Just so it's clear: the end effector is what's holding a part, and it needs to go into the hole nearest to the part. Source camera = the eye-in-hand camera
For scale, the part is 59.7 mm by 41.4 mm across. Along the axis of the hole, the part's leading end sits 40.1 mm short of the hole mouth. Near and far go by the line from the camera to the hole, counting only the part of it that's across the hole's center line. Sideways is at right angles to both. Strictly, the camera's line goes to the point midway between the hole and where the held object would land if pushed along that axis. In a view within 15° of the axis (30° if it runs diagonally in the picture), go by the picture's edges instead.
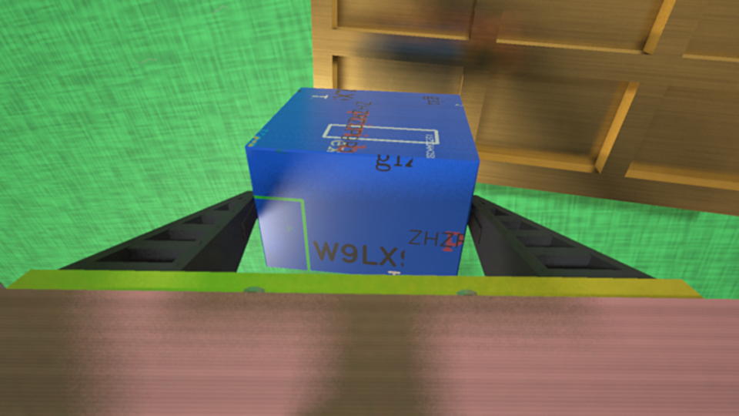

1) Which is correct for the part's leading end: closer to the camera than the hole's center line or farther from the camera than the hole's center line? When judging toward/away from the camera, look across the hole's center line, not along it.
Farther
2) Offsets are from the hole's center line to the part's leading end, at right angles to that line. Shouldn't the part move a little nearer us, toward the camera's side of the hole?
Yes
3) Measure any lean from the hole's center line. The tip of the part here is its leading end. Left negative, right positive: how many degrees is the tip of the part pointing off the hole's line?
-4°
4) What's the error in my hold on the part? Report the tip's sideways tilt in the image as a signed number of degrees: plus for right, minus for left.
-4°
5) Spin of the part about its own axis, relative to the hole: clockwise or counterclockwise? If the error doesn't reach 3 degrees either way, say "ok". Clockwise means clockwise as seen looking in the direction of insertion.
ok
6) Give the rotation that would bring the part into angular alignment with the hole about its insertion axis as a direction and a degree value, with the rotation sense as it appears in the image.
clockwise 2 deg
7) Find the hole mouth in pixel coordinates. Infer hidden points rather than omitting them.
[393, 107]
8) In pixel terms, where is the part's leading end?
[377, 142]
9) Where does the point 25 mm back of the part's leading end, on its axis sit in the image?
[370, 170]
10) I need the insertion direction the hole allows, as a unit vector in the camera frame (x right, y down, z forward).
[0.19, -0.53, 0.82]
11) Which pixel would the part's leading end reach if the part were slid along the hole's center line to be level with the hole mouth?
[391, 110]
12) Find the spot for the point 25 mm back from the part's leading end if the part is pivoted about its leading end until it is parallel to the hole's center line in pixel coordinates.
[365, 169]
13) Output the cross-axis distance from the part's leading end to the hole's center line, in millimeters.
2
